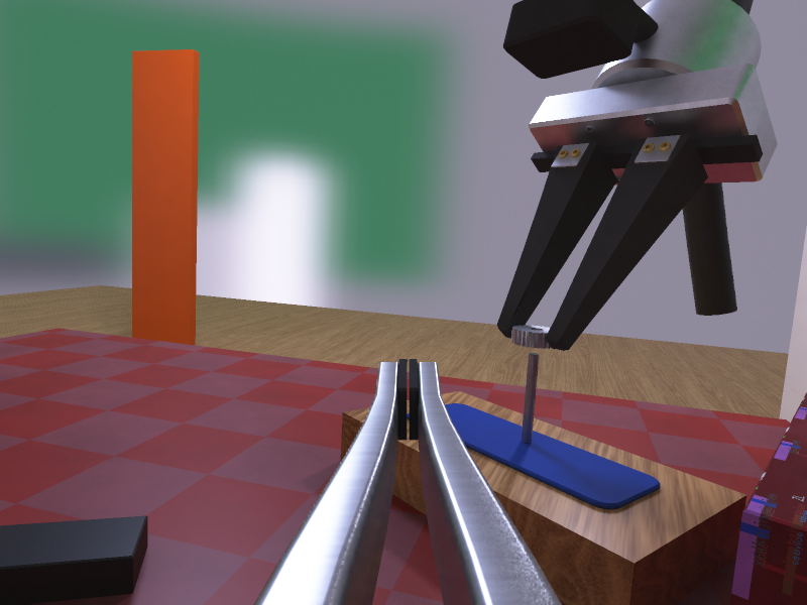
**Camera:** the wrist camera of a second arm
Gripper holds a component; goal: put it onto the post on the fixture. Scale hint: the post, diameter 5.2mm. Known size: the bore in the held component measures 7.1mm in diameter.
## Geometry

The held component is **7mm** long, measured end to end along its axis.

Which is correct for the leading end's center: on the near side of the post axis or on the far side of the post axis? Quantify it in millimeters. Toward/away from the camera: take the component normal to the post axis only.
Can't tell exactly from this view: probably between 3.0 mm to the near side and 8.0 mm to the far side. A closer look or another angle would help.
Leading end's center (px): (534, 343)
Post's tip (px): (533, 353)
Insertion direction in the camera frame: [-0.06, 0.99, 0.12]
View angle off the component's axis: 80°
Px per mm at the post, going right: 2.1
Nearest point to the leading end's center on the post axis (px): (534, 343)
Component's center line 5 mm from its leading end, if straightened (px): (535, 333)
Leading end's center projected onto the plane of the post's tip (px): (533, 353)
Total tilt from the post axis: 0°
